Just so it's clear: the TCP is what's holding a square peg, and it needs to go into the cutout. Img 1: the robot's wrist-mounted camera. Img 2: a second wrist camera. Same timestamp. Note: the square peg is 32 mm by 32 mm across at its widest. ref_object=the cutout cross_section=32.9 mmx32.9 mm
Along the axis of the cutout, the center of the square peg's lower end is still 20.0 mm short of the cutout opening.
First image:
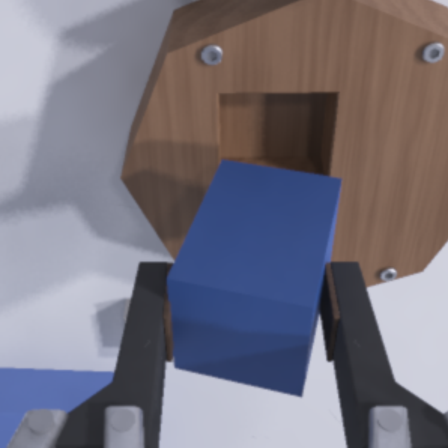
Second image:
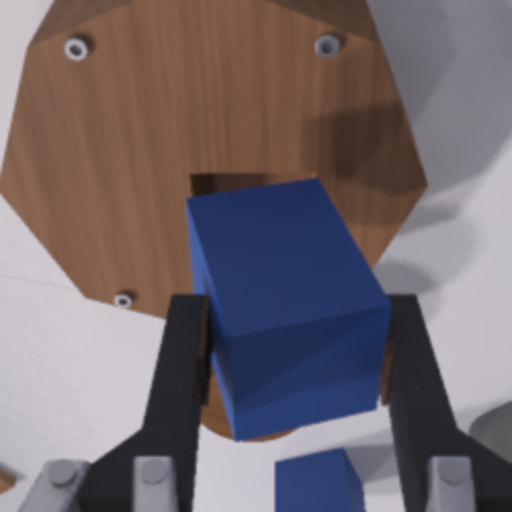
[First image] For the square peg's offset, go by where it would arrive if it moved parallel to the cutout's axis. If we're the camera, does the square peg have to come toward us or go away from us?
toward us

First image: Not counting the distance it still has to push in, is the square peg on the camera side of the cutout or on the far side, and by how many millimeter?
On the far side, 10.3 mm.
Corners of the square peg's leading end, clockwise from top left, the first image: (222, 159), (342, 178), (329, 266), (222, 246)
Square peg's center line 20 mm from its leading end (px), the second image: (275, 293)

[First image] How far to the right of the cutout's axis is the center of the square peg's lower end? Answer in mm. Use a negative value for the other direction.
-1.5
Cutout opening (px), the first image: (275, 143)
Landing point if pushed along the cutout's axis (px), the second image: (254, 192)
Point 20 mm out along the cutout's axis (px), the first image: (280, 185)
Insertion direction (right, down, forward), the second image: [0.00, -0.63, 0.78]
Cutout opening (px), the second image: (254, 222)

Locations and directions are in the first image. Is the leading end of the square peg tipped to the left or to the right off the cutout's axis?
Right
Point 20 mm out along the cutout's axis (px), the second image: (253, 271)
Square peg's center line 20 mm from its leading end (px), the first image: (262, 264)
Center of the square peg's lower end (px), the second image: (253, 240)

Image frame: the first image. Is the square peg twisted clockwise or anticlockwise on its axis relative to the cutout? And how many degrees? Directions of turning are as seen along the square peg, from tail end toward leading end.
1° clockwise
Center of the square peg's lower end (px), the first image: (277, 214)
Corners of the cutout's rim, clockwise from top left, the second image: (191, 174), (315, 173), (312, 265), (199, 266)
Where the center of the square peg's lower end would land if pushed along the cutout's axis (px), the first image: (273, 172)
